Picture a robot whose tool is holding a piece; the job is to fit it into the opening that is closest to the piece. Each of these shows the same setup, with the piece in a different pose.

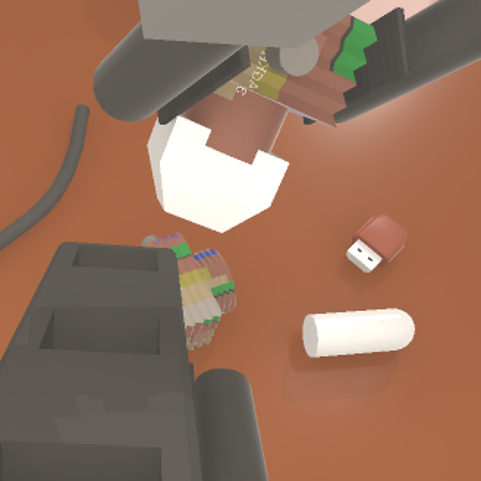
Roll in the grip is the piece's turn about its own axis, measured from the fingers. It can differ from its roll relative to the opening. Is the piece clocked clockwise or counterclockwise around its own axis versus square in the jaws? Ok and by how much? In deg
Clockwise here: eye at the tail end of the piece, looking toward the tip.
clockwise, 22°
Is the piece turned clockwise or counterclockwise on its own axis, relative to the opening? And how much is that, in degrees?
counterclockwise, 7°
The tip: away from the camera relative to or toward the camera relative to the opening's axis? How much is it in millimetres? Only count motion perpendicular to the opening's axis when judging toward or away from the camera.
away, 8 mm
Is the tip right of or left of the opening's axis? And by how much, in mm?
right, 16 mm
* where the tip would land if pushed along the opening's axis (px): (180, 321)
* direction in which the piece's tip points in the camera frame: [-0.38, 0.87, 0.32]

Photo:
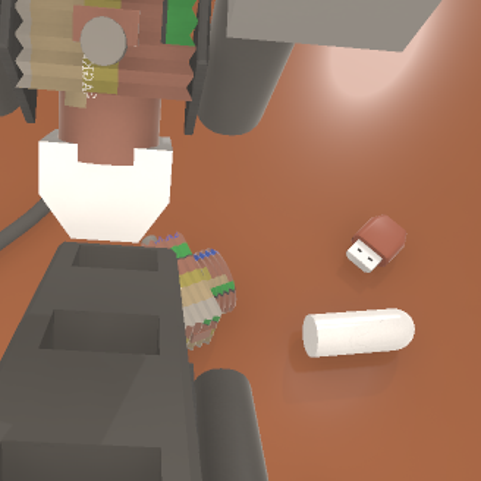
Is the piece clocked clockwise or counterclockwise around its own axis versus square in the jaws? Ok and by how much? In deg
0°
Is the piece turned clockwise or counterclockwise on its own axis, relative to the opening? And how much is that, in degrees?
0°
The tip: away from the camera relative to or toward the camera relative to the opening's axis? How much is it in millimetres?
0 mm
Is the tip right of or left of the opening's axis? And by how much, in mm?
0 mm
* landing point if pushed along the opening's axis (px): (103, 330)
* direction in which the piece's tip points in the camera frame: [-0.08, 0.92, 0.38]

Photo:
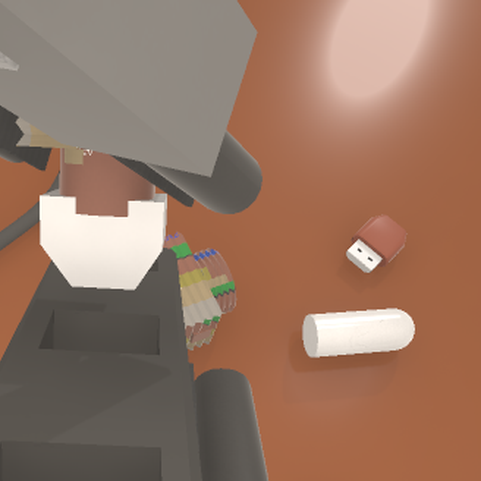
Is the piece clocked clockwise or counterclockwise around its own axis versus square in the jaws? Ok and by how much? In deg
counterclockwise, 29°
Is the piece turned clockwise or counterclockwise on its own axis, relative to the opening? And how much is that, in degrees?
clockwise, 3°
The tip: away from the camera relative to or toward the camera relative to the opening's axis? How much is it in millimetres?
away, 4 mm
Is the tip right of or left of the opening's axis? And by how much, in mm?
0 mm
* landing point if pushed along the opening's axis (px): (105, 324)
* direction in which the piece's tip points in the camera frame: [-0.06, 0.96, 0.28]

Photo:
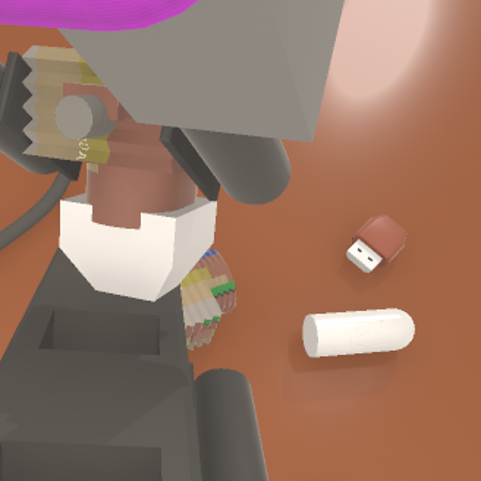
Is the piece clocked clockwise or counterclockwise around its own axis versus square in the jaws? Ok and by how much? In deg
0°
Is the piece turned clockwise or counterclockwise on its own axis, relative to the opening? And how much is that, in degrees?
clockwise, 23°
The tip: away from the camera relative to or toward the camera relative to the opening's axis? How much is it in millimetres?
0 mm
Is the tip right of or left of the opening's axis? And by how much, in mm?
right, 7 mm
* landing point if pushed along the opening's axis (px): (135, 332)
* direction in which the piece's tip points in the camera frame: [-0.08, 0.92, 0.38]

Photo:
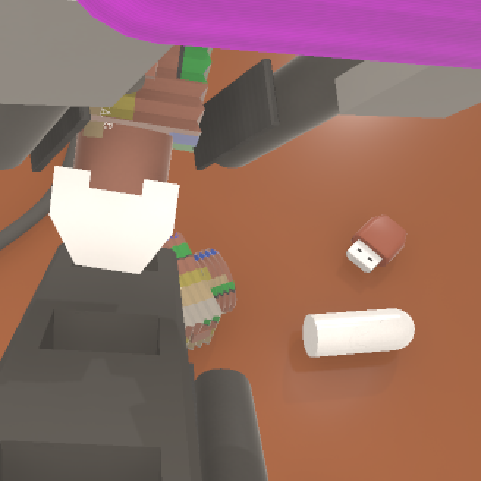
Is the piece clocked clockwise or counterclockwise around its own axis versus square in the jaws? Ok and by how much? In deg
clockwise, 27°
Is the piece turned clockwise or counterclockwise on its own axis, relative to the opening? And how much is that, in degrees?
clockwise, 2°
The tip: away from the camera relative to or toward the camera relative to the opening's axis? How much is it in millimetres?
away, 2 mm
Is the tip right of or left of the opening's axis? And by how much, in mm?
right, 1 mm
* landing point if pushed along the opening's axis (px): (107, 327)
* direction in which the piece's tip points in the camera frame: [-0.15, 0.97, 0.18]

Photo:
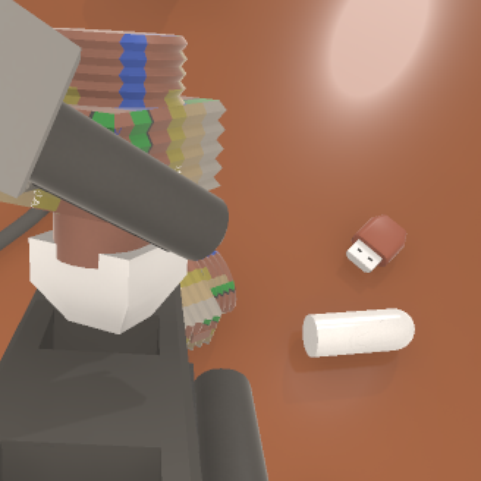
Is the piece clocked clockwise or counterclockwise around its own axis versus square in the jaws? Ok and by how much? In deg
counterclockwise, 24°
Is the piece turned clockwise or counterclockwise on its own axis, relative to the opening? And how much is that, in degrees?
clockwise, 31°
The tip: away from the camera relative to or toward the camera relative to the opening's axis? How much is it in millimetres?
away, 3 mm
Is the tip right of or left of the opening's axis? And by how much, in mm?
right, 1 mm
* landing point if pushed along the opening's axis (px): (110, 325)
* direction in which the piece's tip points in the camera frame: [-0.06, 0.91, 0.42]

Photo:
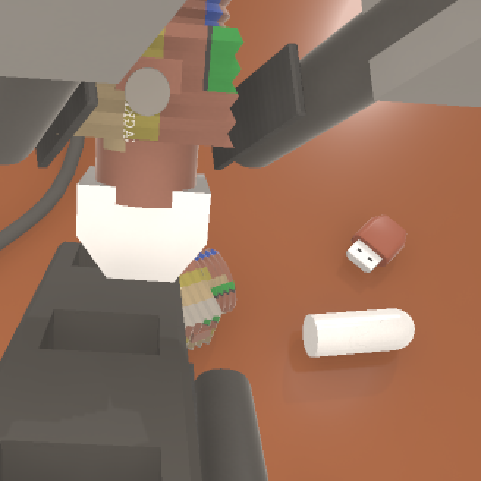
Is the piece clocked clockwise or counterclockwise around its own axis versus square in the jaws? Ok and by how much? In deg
clockwise, 24°
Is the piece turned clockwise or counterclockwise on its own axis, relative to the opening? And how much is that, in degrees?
clockwise, 1°
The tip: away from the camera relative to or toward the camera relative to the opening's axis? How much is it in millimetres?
toward, 4 mm
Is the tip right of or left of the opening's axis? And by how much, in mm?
right, 7 mm
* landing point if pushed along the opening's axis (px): (137, 338)
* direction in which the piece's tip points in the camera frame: [-0.07, 0.92, 0.37]
